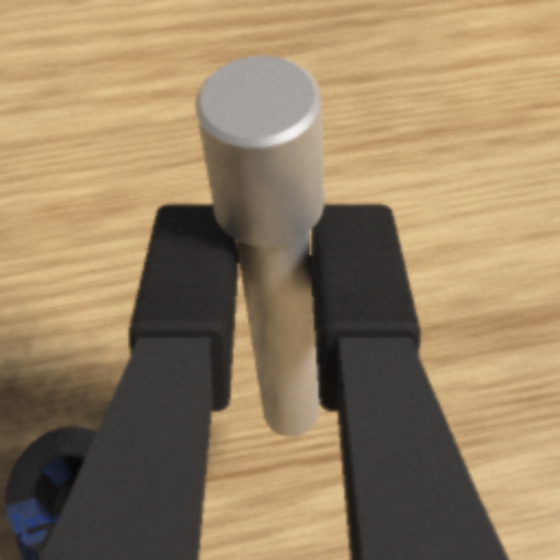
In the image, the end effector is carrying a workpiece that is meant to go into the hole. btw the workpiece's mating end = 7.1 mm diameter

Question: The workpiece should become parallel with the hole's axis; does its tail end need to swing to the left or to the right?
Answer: right

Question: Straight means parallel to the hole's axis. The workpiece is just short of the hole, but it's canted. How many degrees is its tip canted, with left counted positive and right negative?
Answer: -3°

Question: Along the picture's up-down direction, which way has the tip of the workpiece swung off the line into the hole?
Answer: Downward

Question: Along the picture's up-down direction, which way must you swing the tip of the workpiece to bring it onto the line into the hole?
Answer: Upward

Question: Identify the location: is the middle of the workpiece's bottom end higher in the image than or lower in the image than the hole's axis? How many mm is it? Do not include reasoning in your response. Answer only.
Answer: 7.3 mm higher

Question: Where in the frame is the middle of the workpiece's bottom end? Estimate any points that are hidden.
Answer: [291, 411]

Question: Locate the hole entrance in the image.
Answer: [64, 487]

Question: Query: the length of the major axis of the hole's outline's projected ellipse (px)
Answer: 69

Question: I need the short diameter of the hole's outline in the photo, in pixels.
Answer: 57

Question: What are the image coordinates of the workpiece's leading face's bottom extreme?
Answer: [291, 432]

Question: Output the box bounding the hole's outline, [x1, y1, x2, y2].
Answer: [33, 455, 94, 520]

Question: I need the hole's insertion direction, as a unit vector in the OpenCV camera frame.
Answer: [0.00, 0.62, 0.78]

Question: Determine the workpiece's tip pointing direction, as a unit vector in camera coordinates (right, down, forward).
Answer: [0.06, 0.73, 0.69]

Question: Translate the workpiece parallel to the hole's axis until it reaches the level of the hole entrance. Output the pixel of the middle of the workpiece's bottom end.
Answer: [290, 427]

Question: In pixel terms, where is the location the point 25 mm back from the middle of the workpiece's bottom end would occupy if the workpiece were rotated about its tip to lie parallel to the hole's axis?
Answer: [295, 339]
